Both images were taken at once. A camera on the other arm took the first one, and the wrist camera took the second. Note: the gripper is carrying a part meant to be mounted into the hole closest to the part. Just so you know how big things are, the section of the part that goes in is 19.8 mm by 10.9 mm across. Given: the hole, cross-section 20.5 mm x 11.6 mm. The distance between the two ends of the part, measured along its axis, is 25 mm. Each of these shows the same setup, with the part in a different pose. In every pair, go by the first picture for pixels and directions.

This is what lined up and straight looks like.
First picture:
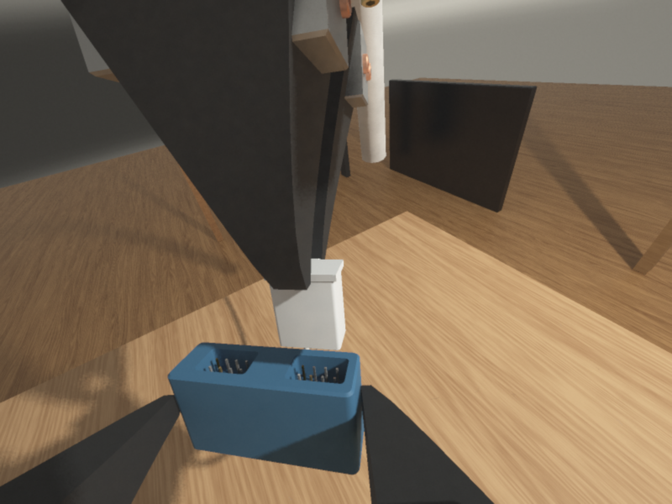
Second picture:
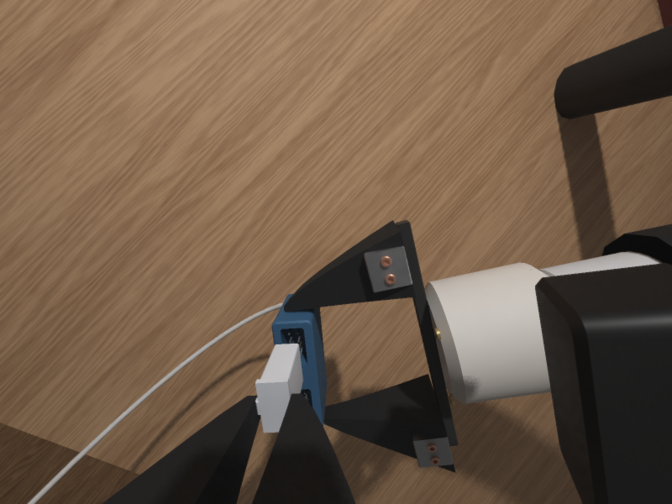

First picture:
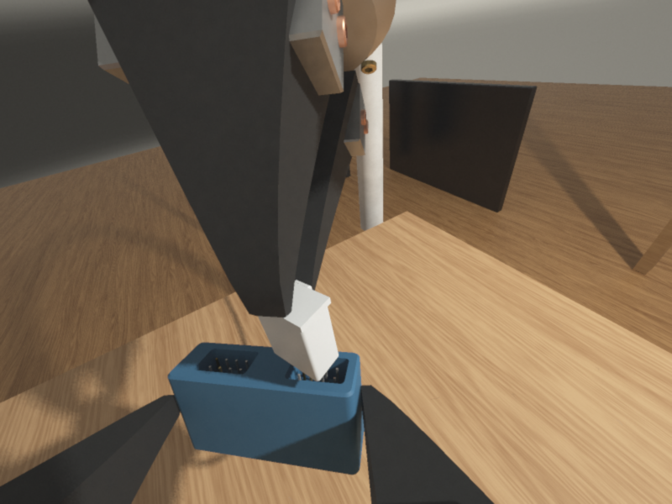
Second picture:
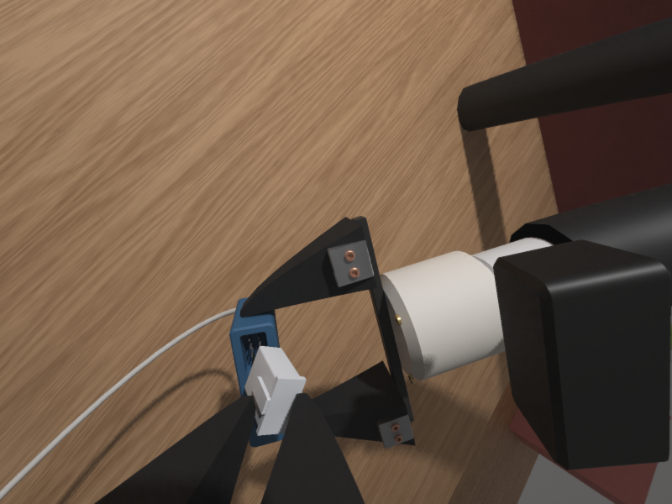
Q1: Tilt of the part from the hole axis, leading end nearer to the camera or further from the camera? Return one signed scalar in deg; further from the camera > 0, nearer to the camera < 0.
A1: 14
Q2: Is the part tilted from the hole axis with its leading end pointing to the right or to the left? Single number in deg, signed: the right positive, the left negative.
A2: 6
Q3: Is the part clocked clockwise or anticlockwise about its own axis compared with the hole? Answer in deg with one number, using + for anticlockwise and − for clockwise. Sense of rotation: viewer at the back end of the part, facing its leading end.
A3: -27
